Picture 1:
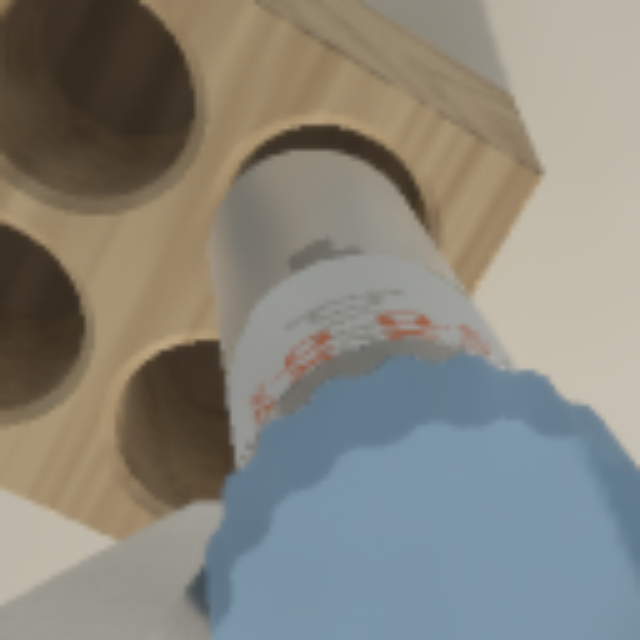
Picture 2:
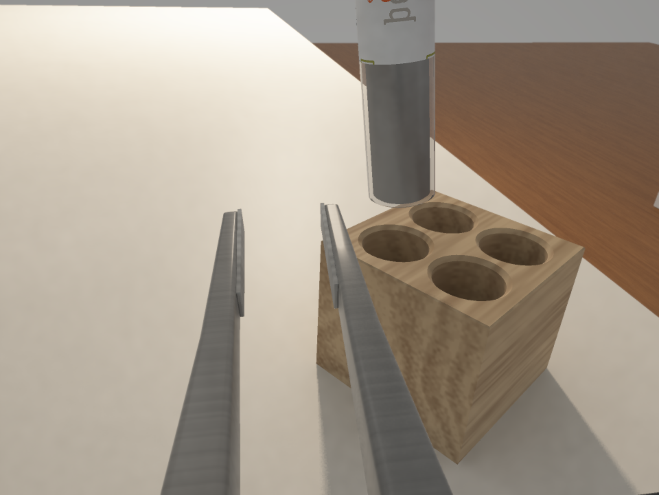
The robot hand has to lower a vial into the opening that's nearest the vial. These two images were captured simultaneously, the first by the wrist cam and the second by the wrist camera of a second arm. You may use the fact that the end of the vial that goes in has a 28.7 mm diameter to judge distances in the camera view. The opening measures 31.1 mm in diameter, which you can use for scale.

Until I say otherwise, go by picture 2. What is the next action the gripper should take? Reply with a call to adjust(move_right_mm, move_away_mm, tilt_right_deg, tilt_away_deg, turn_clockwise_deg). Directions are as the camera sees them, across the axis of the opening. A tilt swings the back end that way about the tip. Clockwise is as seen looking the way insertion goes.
adjust(-0.1, 2.9, 8, 0, 0)
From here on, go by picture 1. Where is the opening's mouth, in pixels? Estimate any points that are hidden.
(326, 230)
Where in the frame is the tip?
(316, 253)
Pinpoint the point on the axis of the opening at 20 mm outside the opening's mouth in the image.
(321, 264)
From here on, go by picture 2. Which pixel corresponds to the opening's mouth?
(396, 242)
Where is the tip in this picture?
(401, 195)
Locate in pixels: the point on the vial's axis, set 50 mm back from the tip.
(397, 76)
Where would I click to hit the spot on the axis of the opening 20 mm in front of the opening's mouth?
(400, 202)
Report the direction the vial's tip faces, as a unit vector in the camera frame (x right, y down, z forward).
[0.10, 0.88, 0.47]
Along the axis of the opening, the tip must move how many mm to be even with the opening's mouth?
24.9 mm
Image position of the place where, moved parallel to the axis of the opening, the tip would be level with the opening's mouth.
(395, 245)
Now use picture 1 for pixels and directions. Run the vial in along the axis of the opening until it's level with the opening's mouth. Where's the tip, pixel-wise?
(323, 211)
